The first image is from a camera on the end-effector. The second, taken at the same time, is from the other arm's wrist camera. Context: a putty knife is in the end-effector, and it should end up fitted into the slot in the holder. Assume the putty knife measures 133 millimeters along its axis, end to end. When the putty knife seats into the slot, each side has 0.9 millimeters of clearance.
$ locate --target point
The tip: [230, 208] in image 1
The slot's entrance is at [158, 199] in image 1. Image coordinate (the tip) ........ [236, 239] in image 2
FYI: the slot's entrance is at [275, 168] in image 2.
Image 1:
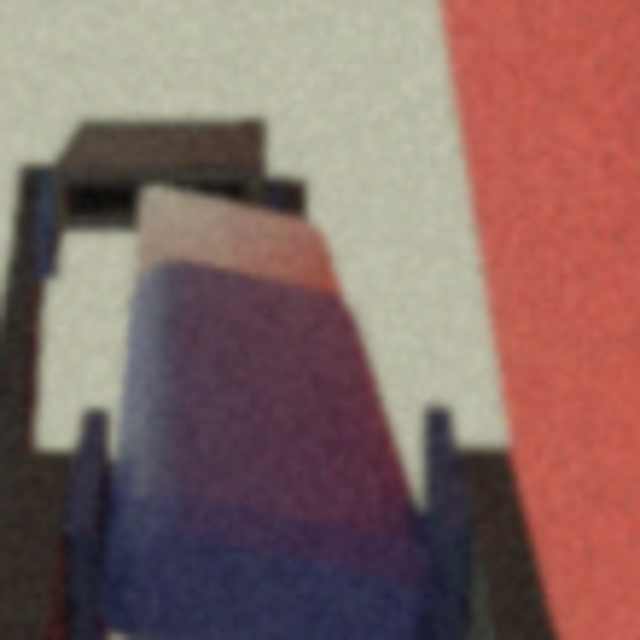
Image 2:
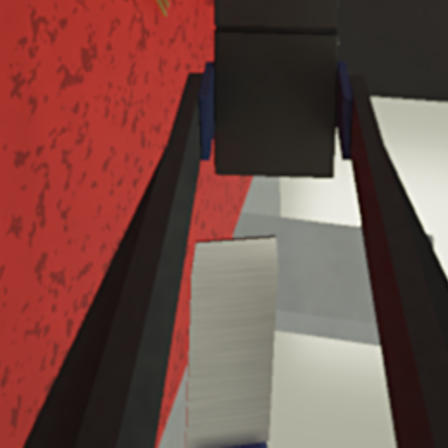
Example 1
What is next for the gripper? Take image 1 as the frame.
Tilt the putty knife's tail end 2.1° to the left, pivoting on its tip. Turn it 14.0° anticlockwise, as seen from its tail end. Shift the putty knife 10.2 mm to the left and 2.4 mm toward the bottom of the picture. Then push it straight in.

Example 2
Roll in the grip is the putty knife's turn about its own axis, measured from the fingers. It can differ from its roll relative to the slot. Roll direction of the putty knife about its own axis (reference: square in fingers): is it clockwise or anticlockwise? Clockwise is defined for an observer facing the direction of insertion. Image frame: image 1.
clockwise
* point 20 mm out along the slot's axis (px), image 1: [150, 225]
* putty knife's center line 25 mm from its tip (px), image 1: [235, 250]
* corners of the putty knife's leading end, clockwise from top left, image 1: [150, 185], [312, 222], [310, 231], [148, 193]
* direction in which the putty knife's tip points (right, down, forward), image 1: [-0.05, -0.07, 1.00]
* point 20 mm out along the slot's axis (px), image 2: [274, 241]
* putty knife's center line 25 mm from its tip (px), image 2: [232, 327]
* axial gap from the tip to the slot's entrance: 21.4 mm
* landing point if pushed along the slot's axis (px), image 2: [236, 162]
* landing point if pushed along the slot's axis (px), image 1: [232, 181]

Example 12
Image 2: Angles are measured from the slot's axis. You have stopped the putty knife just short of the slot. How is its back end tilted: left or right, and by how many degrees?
Left, 2.2°

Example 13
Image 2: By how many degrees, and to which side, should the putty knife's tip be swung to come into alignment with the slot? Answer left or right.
2.2 degrees, left

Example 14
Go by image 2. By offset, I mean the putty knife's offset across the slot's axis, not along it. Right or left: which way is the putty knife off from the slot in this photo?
It's off to the left.
